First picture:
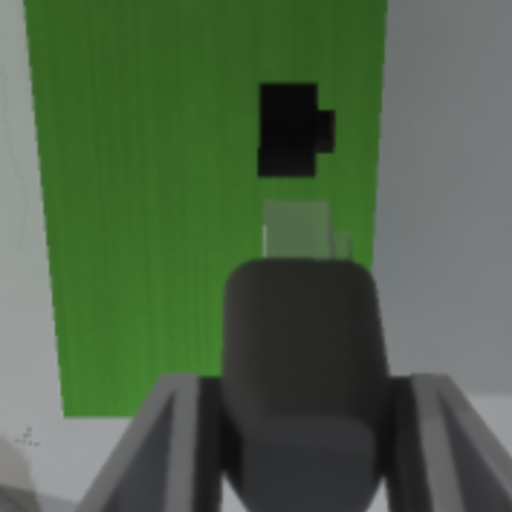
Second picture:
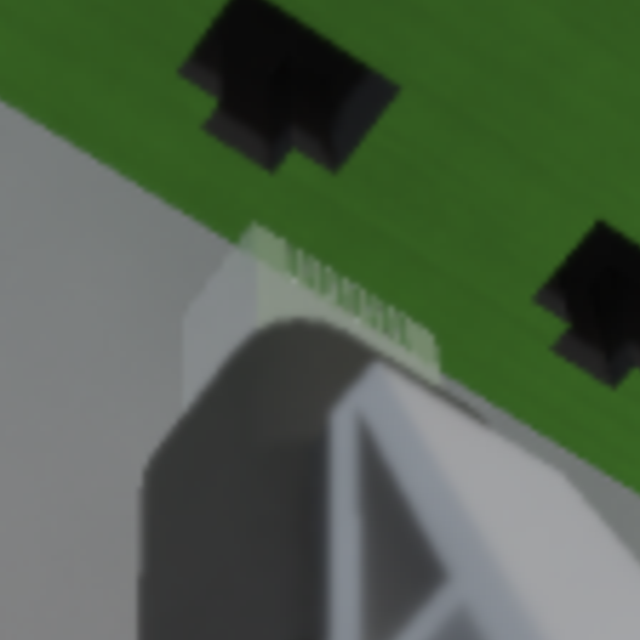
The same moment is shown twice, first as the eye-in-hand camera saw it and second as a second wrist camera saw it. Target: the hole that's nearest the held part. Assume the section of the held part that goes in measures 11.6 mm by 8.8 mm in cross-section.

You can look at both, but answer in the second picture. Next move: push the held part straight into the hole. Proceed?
Yes. It's lined up and straight, so guide it straight in.
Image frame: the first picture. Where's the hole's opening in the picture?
[287, 131]
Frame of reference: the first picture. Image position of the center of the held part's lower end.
[295, 251]
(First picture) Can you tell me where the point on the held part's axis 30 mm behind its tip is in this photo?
[304, 413]
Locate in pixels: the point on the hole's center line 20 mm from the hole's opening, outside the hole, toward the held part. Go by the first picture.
[292, 203]
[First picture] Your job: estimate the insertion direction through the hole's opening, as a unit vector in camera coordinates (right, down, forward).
[-0.03, -0.60, 0.80]
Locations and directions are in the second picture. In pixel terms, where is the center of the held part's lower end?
[308, 323]
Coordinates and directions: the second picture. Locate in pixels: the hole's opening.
[289, 80]
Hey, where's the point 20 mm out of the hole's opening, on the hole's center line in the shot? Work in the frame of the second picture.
[299, 224]
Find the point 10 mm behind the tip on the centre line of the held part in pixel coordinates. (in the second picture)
[315, 417]
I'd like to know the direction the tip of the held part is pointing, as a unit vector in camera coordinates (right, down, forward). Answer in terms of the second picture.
[-0.03, -0.60, 0.80]
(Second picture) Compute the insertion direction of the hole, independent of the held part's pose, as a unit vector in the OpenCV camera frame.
[-0.03, -0.60, 0.80]
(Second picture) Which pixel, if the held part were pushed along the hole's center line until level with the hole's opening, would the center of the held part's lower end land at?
[291, 81]
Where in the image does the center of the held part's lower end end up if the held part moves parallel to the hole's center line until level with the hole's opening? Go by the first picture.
[287, 130]
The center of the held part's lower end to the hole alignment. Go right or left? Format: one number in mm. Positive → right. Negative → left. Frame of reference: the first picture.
0.0
